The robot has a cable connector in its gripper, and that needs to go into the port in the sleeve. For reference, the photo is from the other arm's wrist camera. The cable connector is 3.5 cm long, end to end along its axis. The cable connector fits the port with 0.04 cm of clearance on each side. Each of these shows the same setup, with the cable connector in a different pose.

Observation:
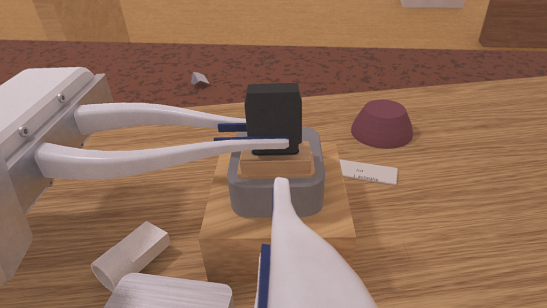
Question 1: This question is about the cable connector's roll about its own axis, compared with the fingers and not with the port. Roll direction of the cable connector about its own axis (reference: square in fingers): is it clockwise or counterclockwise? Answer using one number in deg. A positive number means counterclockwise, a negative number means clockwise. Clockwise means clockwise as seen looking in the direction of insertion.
0

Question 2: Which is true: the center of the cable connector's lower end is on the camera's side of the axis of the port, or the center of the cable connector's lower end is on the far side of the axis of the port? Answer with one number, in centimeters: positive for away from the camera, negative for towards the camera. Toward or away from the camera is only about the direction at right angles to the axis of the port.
0.00

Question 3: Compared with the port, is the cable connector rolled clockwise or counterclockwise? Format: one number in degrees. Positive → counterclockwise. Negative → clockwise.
0

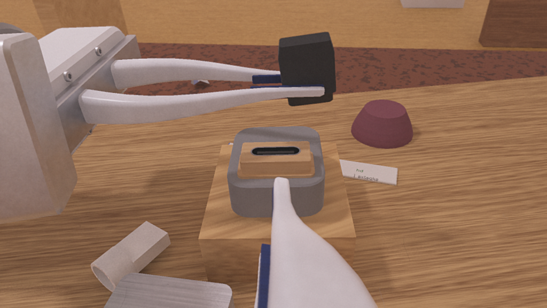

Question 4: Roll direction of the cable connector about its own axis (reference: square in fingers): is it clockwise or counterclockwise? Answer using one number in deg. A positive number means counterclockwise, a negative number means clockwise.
0

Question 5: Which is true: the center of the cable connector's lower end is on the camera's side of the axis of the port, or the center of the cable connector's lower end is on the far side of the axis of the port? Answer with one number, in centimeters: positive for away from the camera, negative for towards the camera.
2.03

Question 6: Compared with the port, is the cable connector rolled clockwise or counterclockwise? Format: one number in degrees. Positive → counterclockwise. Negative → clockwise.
0

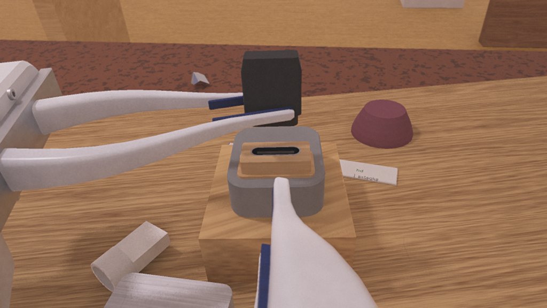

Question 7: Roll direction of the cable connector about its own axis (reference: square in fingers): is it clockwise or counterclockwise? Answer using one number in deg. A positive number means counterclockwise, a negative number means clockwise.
-15

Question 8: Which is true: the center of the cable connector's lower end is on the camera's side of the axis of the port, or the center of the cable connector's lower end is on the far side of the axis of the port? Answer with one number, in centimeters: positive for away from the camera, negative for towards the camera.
-0.01

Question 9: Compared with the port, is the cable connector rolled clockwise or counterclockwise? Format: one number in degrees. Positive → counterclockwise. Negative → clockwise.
0

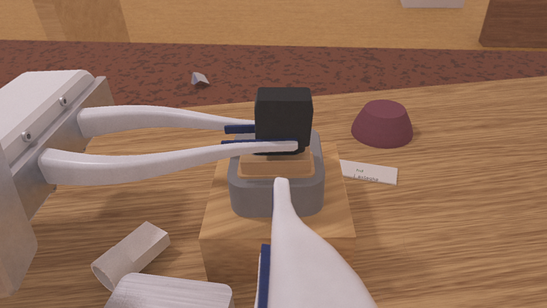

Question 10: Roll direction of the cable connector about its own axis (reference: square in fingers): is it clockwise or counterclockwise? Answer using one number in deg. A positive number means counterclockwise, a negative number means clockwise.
0

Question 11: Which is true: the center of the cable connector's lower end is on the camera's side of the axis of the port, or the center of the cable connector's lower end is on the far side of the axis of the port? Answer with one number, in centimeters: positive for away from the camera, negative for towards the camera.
-0.02

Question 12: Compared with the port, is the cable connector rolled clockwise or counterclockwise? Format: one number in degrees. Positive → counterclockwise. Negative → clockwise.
1

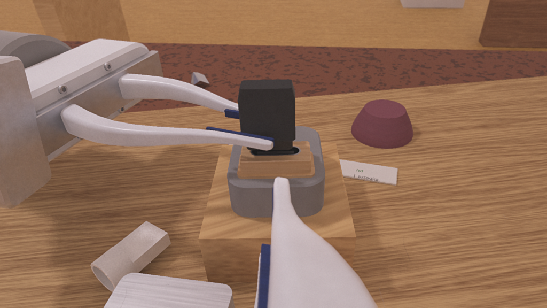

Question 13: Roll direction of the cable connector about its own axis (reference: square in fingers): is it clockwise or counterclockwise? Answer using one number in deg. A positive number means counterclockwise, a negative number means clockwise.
19

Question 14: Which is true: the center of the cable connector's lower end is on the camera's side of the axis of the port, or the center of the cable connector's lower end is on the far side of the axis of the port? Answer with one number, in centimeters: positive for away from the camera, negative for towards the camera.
0.06

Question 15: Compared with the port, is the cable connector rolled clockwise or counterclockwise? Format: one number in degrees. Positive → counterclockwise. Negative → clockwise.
-1
